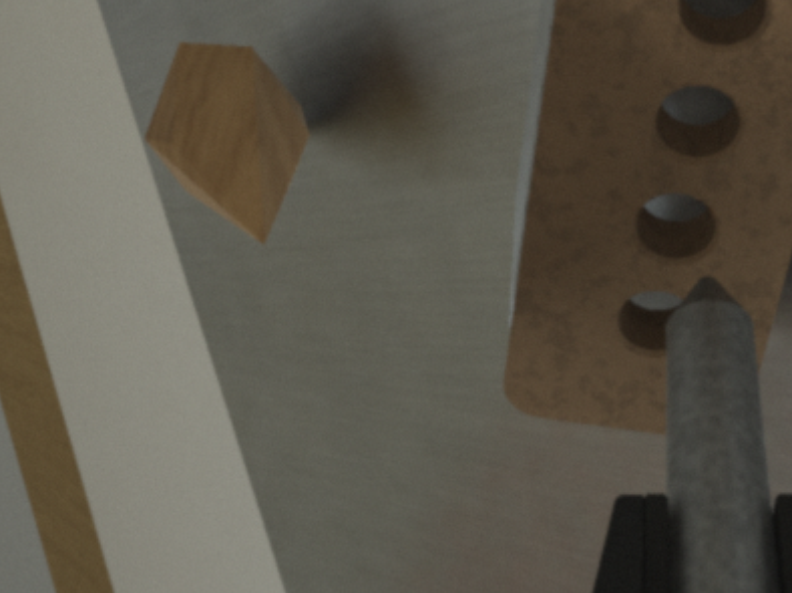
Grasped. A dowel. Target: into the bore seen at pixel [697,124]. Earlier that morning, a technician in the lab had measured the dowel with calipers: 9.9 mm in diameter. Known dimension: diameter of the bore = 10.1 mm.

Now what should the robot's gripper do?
Swing the dowel's tail end 10° closer to the camera, pivoting on its leading end. Shift the dowel 0.8 mm left and 17.1 mm closer to the camera. Then slide it straight in.
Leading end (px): [707, 282]
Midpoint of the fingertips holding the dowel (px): [719, 508]
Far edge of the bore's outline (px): [698, 160]
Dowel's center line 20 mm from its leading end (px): [716, 459]
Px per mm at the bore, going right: 8.4
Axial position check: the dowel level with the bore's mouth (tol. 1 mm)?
No
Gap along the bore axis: 7.0 mm
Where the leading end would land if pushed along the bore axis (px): [706, 241]
